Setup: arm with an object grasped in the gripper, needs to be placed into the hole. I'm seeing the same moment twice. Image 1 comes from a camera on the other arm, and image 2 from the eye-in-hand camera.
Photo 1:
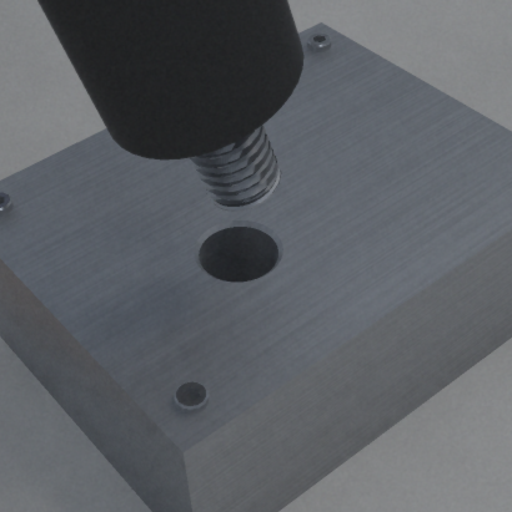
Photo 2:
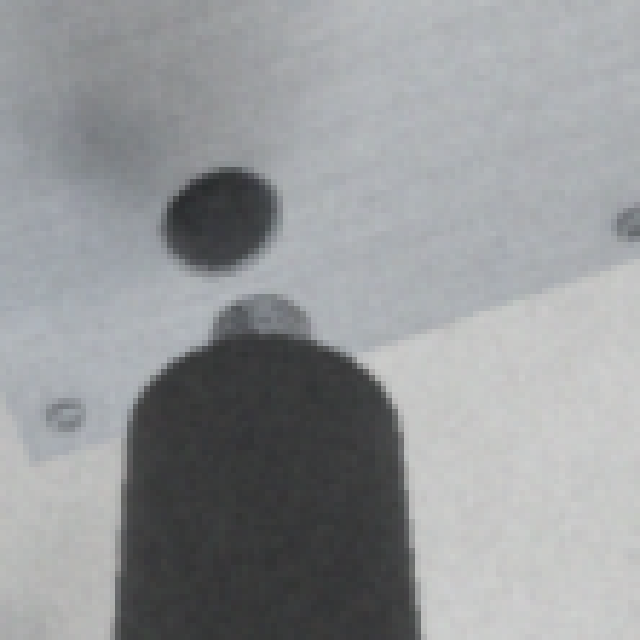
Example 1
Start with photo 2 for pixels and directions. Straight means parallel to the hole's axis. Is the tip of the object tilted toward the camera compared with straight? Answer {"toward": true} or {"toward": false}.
{"toward": false}
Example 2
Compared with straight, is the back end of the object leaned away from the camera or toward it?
Toward the camera
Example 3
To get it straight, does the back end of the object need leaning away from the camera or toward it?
Away from the camera
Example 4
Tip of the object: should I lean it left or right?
Left.
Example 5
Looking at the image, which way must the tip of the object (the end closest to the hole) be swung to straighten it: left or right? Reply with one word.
left
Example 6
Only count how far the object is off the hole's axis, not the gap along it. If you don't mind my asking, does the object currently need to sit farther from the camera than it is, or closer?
closer
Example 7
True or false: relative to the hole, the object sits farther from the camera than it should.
True
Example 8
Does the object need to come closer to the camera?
Yes.
